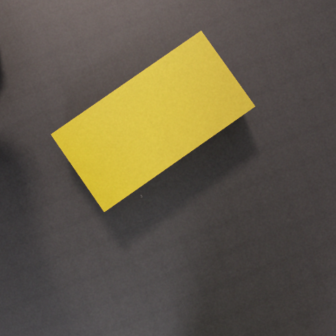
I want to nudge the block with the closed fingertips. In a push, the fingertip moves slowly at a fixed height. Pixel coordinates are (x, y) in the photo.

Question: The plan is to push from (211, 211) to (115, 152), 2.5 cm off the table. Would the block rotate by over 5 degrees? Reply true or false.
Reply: true
